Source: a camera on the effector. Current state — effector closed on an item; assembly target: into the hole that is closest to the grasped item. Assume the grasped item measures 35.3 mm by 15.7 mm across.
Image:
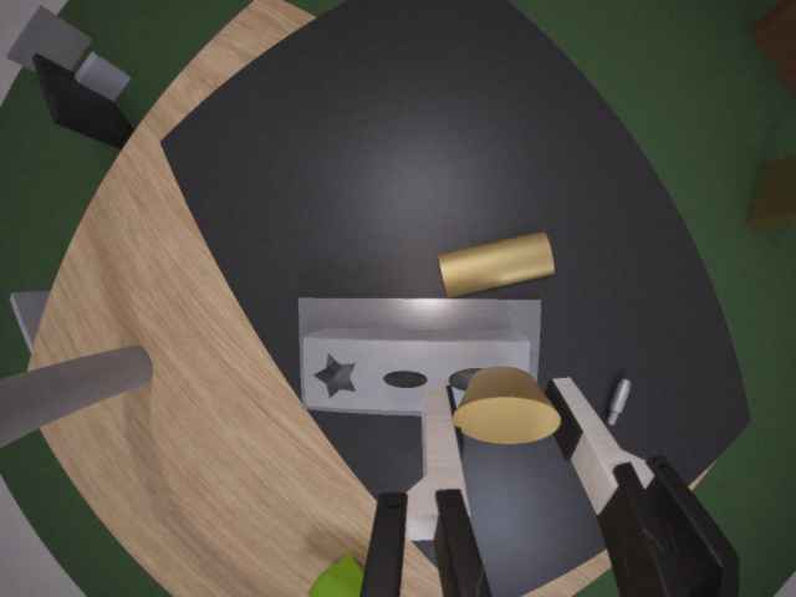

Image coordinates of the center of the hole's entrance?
[476, 380]
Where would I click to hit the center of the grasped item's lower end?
[502, 379]
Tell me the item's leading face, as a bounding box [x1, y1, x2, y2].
[472, 366, 532, 393]
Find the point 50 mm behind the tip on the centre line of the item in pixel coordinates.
[504, 397]
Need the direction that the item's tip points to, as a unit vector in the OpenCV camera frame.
[0.29, 0.08, 0.95]
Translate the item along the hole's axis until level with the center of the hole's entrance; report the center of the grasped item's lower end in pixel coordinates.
[494, 369]
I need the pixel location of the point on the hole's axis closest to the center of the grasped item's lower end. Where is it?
[481, 392]
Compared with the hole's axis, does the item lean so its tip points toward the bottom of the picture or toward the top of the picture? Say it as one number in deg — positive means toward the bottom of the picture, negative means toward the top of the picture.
6
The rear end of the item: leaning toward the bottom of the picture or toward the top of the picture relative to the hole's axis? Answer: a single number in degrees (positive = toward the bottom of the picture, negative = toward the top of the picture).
-6
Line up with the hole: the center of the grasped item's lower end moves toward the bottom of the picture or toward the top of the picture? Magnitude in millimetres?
down, 7.2 mm
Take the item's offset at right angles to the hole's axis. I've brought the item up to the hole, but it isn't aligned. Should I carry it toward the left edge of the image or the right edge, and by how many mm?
The left edge, 11.5 mm
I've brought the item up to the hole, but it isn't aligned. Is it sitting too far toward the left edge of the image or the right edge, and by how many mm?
The right edge, 11.5 mm
